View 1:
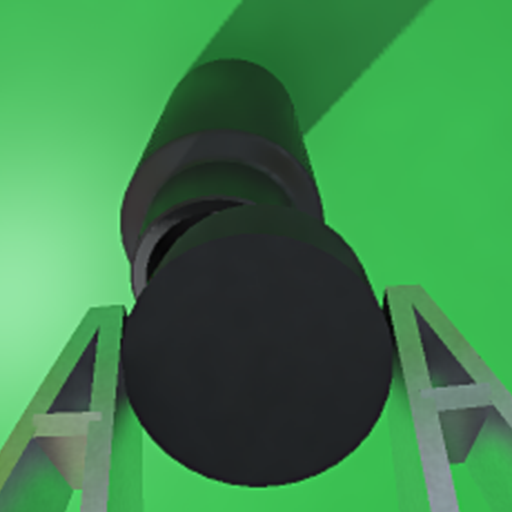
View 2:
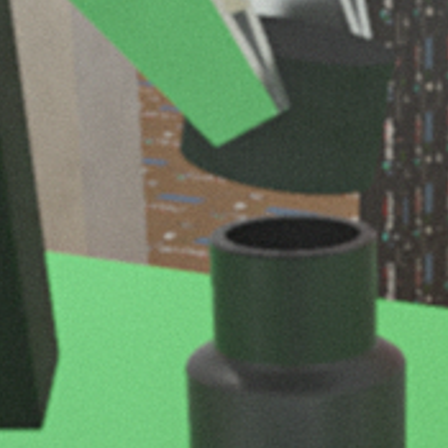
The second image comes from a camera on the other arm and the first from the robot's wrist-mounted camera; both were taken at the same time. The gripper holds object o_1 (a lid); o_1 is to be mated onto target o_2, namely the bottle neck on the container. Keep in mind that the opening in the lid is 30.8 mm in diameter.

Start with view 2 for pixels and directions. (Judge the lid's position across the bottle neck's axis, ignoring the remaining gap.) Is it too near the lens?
Yes
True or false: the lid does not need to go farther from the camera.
False
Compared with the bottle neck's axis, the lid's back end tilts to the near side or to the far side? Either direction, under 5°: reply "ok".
ok
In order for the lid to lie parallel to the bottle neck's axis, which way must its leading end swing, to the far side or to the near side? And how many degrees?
near side, 2°
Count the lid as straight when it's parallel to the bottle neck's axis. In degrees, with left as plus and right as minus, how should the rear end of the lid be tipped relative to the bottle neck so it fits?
+10°
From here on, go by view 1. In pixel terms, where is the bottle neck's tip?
(218, 280)
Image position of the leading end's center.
(261, 314)
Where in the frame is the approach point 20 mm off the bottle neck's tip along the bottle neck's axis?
(214, 341)
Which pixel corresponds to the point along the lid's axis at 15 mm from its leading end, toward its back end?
(258, 349)
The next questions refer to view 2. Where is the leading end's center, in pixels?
(276, 165)
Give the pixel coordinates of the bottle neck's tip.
(292, 233)
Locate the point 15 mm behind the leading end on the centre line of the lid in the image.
(290, 78)
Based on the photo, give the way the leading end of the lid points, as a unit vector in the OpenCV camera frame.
[-0.18, 0.90, 0.39]
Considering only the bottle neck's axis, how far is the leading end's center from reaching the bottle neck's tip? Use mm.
13.5 mm
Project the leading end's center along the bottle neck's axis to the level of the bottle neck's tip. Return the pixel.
(278, 243)
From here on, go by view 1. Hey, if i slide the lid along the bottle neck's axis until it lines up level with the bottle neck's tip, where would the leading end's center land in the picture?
(259, 276)
